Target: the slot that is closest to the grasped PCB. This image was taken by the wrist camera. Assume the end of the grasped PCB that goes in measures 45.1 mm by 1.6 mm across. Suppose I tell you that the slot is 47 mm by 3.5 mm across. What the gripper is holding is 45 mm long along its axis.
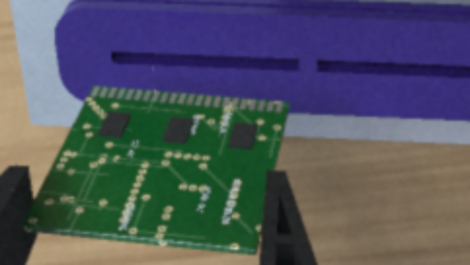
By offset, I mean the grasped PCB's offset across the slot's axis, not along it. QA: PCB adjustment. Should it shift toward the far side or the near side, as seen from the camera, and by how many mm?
Far side, 3 mm
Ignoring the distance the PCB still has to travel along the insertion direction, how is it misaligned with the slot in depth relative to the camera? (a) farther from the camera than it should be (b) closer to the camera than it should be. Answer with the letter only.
b
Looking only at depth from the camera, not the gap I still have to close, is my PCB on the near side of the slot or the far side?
It's on the near side.
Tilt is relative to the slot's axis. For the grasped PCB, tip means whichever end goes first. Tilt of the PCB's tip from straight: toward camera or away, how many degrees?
Toward, 8°
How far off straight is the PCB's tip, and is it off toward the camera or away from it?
8°, toward the camera
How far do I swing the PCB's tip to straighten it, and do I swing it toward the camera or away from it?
8°, away from the camera
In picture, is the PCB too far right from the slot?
No
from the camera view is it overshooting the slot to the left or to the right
to the left
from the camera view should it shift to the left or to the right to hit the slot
to the right
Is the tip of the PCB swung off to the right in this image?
Yes.
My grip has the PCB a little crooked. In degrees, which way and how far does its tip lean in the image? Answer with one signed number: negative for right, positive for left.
-3°
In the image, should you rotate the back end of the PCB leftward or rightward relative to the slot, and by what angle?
Rightward, 3°
